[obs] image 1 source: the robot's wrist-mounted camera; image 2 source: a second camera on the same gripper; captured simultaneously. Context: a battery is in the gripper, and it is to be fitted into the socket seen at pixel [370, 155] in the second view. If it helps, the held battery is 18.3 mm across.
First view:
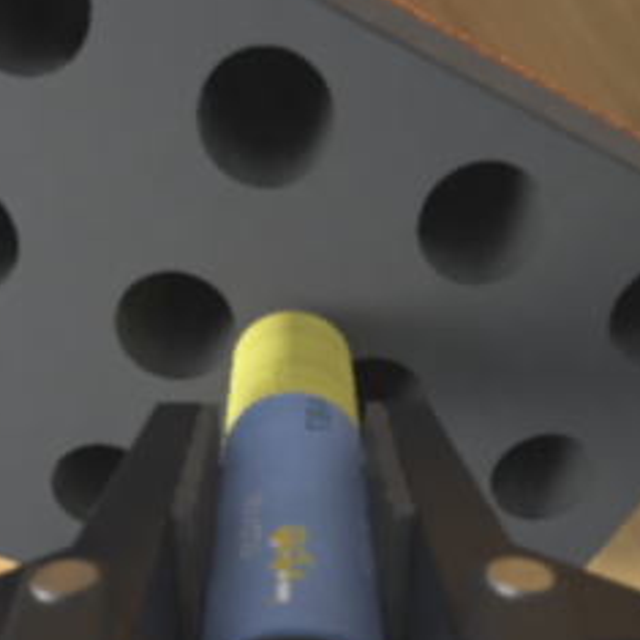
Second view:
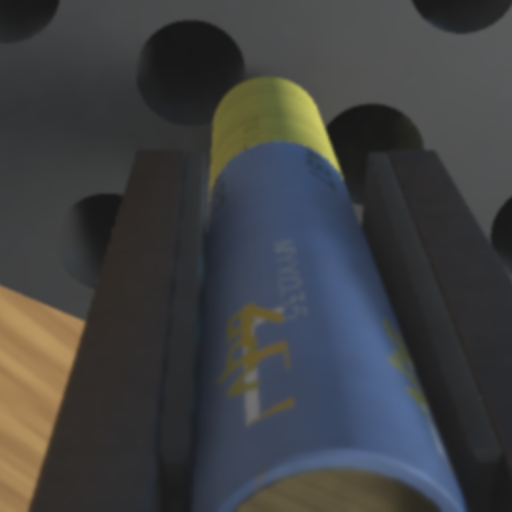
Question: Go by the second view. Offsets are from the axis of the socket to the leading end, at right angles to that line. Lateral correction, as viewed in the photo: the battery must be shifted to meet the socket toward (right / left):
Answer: Right

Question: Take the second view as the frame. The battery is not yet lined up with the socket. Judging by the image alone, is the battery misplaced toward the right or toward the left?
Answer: Toward the left

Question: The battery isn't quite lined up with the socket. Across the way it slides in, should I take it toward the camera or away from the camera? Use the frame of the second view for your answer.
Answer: away
